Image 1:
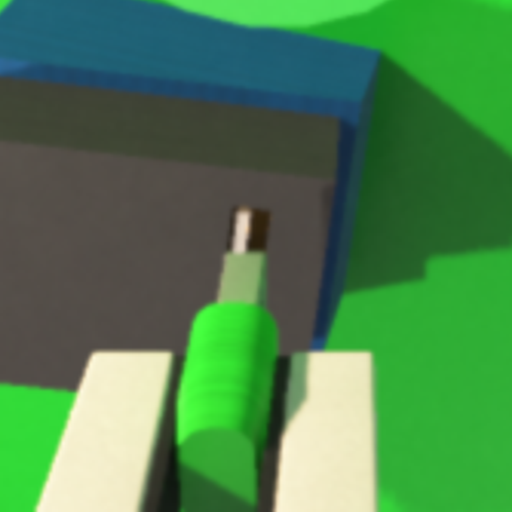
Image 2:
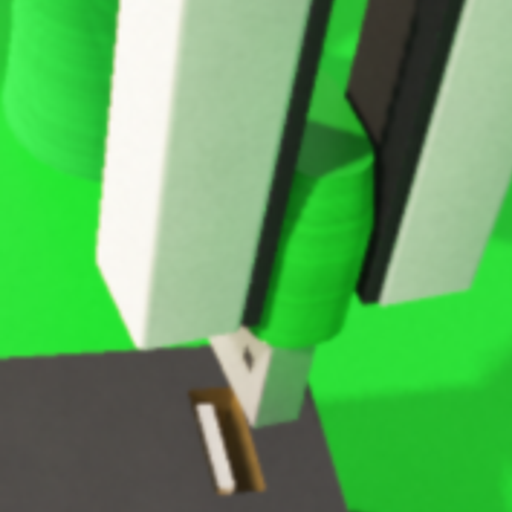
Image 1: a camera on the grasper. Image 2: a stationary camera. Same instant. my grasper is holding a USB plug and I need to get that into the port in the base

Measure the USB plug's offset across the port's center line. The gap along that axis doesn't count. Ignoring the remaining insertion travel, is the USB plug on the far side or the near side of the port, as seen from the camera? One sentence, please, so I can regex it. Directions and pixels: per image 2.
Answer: It is on the far side.

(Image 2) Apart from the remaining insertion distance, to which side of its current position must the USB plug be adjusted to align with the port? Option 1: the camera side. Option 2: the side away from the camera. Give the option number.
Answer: 1

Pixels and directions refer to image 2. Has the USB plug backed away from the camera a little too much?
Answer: Yes

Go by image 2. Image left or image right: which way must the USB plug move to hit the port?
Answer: Image left

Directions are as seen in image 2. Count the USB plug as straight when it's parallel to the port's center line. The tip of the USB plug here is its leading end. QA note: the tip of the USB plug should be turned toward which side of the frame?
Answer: Left

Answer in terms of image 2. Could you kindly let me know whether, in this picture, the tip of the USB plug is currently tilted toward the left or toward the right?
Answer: The tip is tilted toward the right.

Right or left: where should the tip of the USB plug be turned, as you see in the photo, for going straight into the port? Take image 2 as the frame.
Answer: left

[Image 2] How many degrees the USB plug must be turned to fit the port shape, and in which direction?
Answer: 8.2° clockwise

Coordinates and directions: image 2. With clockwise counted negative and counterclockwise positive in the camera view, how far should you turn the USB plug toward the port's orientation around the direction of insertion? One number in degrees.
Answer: -8.2°

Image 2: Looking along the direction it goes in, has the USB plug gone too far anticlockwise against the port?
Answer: Yes
